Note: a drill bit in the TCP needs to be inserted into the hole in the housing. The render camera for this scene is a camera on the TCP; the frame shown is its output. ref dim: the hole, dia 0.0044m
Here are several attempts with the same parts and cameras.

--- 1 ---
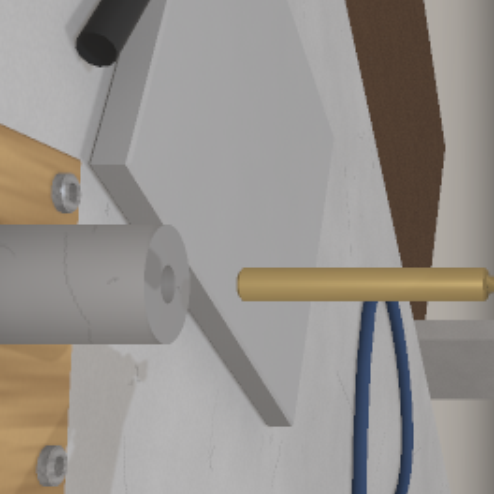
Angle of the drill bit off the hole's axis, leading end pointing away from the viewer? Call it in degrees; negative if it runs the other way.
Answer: 0
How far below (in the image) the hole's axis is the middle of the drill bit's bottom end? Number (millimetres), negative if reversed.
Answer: 0
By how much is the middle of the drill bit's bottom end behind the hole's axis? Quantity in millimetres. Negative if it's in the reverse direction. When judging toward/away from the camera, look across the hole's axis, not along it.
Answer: 0
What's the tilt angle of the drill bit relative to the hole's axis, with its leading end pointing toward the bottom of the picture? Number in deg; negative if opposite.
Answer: 0

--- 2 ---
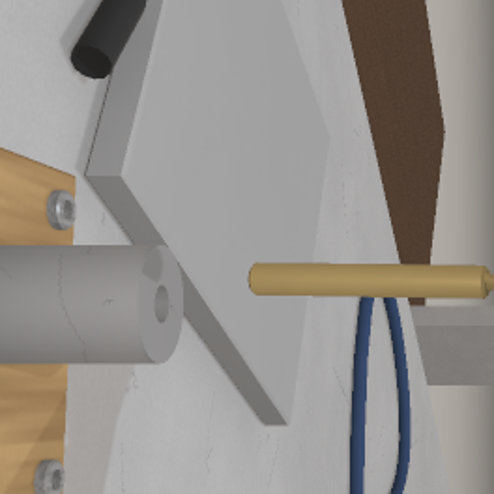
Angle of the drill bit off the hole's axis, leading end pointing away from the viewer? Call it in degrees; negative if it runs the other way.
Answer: 7
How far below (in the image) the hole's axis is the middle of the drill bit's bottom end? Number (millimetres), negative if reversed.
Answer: -3
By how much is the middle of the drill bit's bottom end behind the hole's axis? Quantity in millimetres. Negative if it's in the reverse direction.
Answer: 3
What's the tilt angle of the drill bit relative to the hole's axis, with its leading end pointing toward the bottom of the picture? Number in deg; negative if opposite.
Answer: -1

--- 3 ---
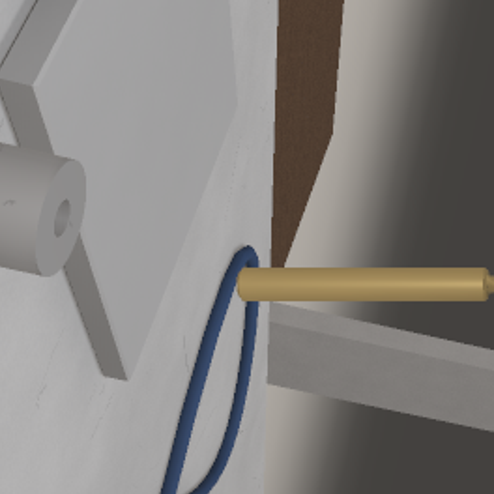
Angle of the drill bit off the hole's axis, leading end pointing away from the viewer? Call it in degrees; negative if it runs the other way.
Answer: 8
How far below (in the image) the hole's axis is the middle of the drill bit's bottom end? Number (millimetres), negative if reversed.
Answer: 3
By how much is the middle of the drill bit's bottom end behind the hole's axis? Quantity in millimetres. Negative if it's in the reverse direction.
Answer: -2
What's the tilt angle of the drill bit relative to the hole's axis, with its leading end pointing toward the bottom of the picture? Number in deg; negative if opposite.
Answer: 13

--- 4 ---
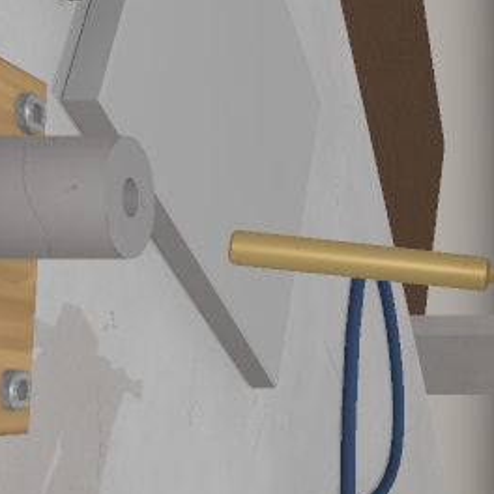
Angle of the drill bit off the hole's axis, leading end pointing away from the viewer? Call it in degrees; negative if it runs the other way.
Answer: -7
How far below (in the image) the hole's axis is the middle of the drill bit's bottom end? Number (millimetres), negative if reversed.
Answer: 5
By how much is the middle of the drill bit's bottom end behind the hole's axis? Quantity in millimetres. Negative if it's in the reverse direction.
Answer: -3
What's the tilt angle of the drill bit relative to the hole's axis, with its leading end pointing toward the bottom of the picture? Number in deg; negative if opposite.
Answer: -6
